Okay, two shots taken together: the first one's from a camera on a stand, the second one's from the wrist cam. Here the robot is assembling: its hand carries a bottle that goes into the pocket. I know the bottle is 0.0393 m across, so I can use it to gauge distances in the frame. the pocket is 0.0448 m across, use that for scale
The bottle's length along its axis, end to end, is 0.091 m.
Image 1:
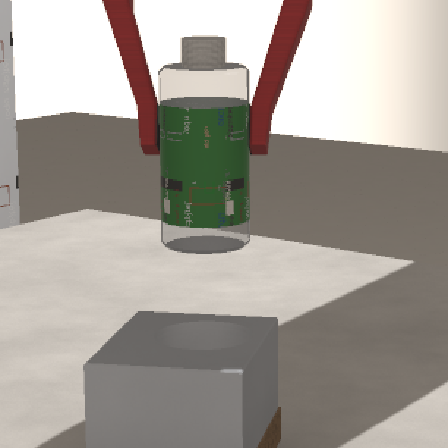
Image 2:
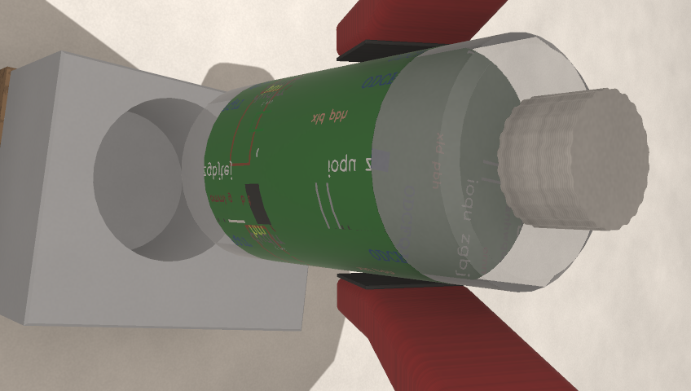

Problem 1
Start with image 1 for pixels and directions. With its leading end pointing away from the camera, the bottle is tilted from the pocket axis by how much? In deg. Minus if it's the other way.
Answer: 0
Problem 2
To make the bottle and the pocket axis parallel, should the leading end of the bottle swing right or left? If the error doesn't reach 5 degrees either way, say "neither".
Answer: neither
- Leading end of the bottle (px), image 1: [205, 244]
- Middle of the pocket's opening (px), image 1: [203, 334]
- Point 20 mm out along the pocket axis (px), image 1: [203, 291]
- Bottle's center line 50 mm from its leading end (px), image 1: [204, 132]
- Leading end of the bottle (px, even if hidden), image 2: [254, 172]
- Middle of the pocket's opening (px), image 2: [173, 179]
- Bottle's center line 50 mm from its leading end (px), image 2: [405, 166]
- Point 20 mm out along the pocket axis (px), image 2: [209, 179]
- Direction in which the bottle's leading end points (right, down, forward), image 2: [-0.63, 0.00, 0.77]
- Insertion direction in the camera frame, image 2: [-0.63, -0.01, 0.77]
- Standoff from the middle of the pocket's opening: 41 mm
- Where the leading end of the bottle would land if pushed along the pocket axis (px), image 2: [173, 174]
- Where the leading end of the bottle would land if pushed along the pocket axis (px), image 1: [207, 334]
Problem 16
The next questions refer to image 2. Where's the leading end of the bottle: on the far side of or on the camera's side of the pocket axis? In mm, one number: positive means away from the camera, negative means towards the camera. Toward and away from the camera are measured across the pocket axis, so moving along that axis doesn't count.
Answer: 0
